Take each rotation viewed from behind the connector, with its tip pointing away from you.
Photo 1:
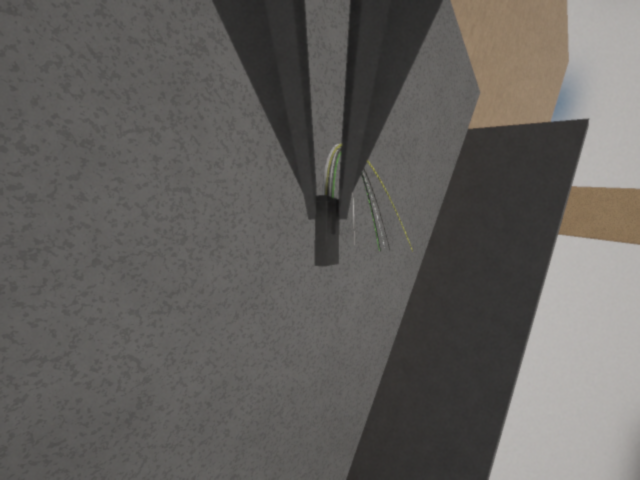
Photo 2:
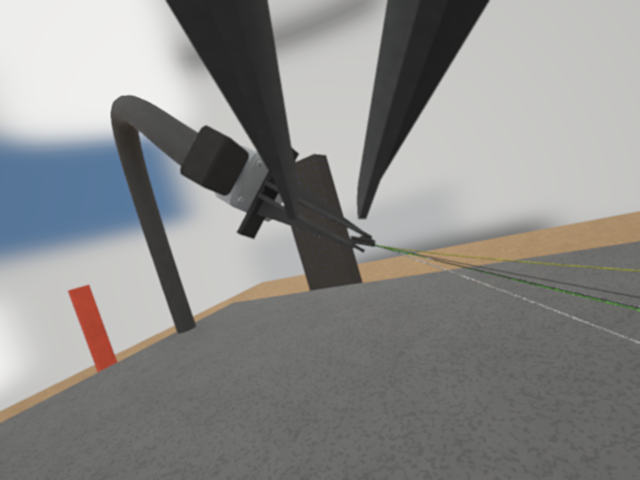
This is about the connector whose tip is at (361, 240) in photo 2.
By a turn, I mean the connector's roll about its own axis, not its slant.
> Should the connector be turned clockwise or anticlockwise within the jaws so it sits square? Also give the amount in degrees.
19° anticlockwise
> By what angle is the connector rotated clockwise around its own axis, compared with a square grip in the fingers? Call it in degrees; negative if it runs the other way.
+19
